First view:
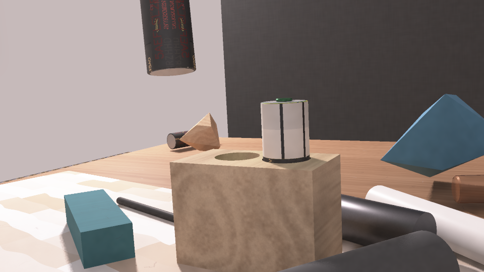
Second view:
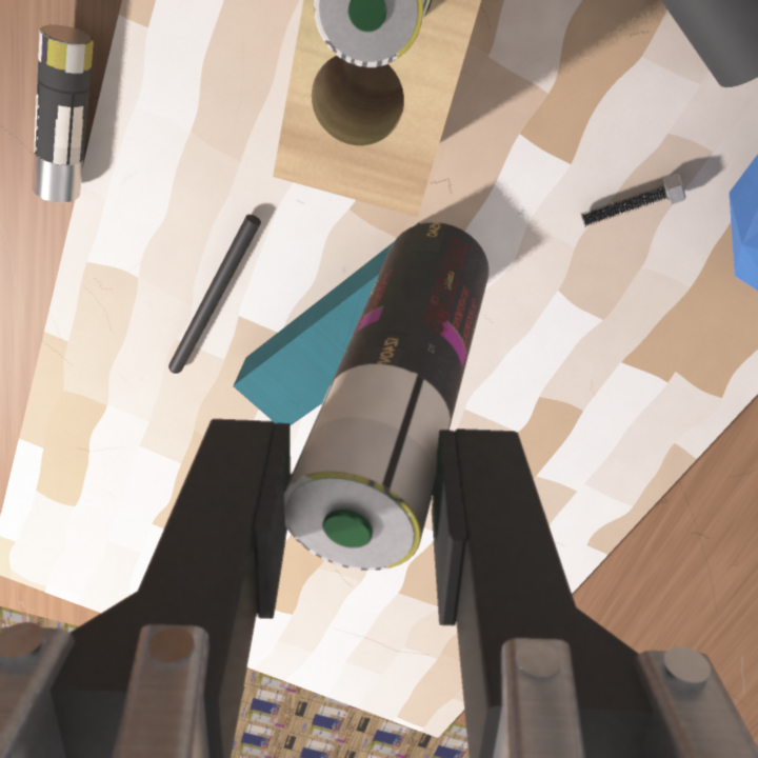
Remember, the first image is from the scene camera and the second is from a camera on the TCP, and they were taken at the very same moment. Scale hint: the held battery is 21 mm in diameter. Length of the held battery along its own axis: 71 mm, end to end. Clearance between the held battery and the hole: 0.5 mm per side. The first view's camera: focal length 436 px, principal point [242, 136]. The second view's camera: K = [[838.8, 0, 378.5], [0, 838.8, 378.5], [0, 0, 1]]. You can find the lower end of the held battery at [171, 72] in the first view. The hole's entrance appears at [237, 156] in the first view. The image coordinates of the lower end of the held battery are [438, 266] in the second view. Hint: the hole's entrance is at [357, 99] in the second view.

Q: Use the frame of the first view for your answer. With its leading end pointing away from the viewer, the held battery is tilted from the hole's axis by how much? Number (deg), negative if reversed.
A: -8
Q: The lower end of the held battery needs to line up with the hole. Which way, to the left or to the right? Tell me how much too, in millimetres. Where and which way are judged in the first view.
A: Right, 27 mm
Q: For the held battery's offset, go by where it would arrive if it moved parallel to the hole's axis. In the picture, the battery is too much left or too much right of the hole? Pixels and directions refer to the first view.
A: Too much left
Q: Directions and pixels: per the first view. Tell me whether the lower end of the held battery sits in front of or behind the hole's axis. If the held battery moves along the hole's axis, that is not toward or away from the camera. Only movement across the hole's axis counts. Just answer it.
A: In front
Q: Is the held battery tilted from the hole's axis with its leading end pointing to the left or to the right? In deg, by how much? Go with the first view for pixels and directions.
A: Right, 2°
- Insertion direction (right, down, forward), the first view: [0.05, 0.99, 0.13]
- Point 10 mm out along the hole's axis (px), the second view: [351, 113]
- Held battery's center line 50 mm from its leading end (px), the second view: [381, 431]
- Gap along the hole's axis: 41 mm
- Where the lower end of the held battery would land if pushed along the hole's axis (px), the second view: [448, 189]
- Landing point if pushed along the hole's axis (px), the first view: [178, 165]
